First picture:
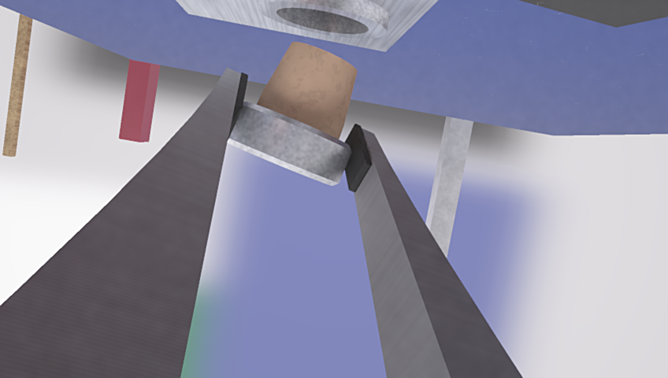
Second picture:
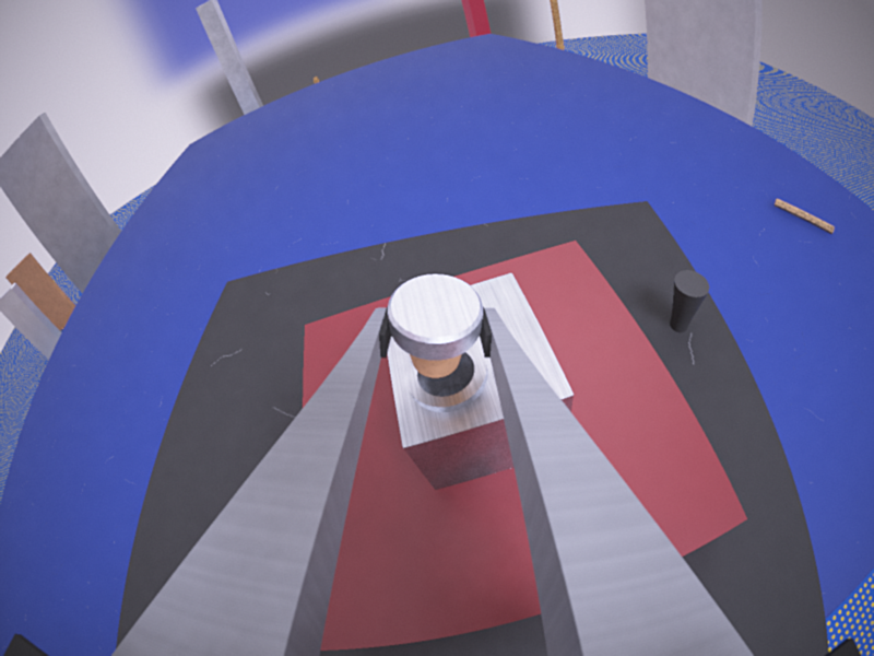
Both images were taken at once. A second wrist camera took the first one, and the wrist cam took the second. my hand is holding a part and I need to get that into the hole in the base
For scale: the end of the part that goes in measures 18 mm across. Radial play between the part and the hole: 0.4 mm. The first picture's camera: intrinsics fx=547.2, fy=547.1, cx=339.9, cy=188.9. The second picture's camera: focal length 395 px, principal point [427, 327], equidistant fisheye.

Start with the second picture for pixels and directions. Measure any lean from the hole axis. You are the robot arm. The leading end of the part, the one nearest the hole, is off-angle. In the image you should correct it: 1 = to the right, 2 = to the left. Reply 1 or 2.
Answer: 1

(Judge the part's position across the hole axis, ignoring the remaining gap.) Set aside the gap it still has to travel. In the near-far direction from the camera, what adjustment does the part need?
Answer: Move it nearer the camera.

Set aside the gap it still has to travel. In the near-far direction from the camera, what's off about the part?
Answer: It's too far from the camera.
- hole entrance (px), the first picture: [322, 21]
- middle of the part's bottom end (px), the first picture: [324, 58]
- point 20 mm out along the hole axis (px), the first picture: [305, 120]
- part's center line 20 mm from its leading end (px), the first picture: [287, 148]
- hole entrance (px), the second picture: [445, 371]
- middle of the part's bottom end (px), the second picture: [435, 358]
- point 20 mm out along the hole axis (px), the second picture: [430, 331]
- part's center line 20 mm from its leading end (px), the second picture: [435, 312]
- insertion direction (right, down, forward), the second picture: [0.24, 0.64, 0.73]
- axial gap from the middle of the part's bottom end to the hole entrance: 6.9 mm
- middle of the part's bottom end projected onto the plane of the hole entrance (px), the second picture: [440, 370]
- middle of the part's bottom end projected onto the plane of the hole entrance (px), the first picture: [330, 24]
